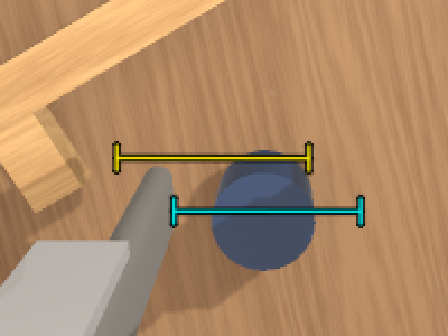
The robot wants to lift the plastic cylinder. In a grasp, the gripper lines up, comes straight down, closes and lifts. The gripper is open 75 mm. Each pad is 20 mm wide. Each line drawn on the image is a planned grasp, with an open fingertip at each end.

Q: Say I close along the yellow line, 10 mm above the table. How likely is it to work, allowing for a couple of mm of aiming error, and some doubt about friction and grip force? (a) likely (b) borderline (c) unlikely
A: c
